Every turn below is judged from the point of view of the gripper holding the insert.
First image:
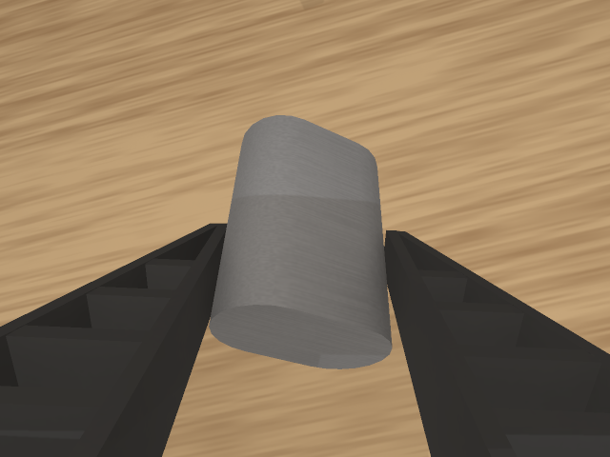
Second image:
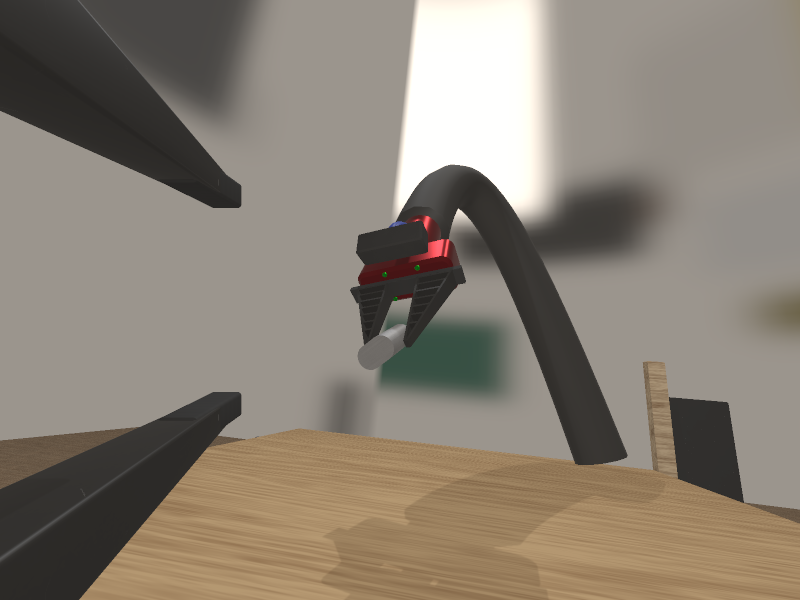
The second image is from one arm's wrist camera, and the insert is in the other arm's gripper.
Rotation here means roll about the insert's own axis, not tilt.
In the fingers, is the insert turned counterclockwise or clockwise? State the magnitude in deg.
27 degrees clockwise
